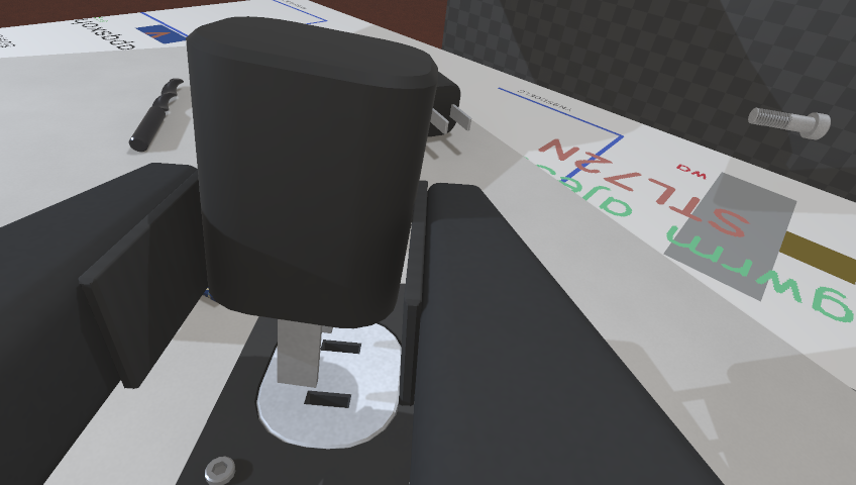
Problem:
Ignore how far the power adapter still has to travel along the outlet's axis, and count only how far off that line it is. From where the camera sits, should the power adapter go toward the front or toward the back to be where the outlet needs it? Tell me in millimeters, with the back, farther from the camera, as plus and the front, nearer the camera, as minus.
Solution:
+1.0 mm

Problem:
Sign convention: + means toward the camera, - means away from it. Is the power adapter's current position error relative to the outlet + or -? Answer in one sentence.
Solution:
The error is +.

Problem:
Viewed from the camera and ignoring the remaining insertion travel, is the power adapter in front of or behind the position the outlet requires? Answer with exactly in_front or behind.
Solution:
in_front

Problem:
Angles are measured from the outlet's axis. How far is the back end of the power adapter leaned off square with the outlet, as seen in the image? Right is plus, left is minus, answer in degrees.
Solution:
4°

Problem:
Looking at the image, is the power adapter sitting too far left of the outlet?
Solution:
Yes
